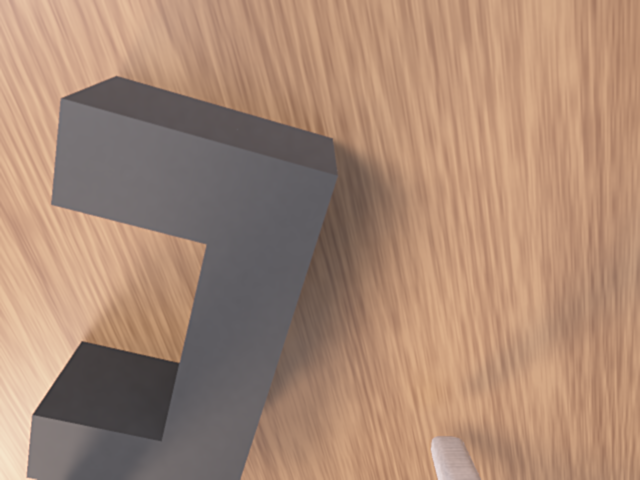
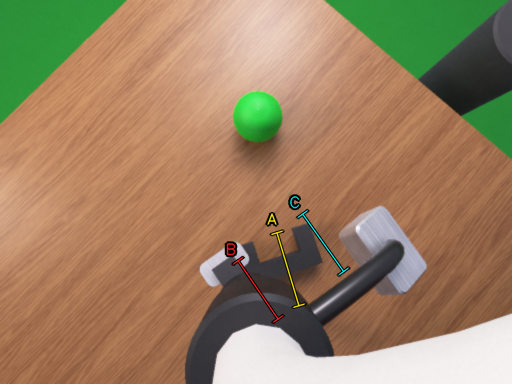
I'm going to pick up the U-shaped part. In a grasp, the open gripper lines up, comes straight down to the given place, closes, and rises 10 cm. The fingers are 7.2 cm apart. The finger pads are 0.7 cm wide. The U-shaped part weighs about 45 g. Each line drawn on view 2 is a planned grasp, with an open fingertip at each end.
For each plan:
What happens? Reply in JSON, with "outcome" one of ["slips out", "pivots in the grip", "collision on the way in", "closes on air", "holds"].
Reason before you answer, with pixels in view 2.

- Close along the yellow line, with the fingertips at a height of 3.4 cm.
Open fingertips: (277, 232) and (298, 305)
Way in: clear.
Between the pads: nothing. They close 1.0 cm short of it.
Answer: {"outcome": "closes on air"}
